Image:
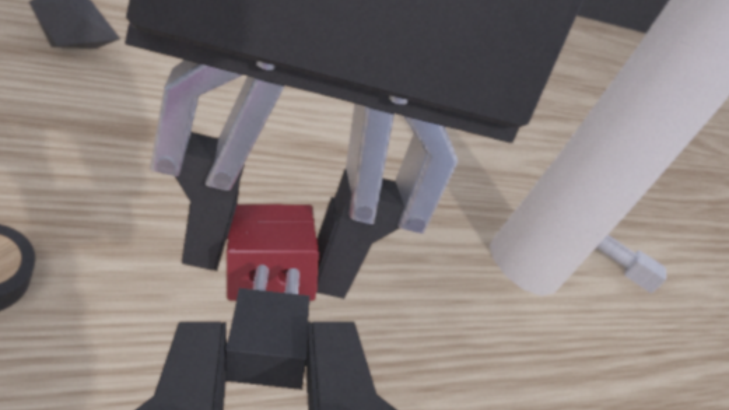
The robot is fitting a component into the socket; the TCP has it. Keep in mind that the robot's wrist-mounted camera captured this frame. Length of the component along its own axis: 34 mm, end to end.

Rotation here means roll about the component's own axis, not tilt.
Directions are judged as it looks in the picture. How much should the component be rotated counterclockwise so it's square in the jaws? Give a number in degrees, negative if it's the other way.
3.3
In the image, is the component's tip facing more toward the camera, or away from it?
Away
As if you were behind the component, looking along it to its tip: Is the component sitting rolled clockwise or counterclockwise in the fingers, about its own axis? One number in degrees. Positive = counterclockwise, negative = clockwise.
-3.3
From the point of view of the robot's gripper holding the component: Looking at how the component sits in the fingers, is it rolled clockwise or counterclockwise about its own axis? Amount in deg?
3.3° clockwise
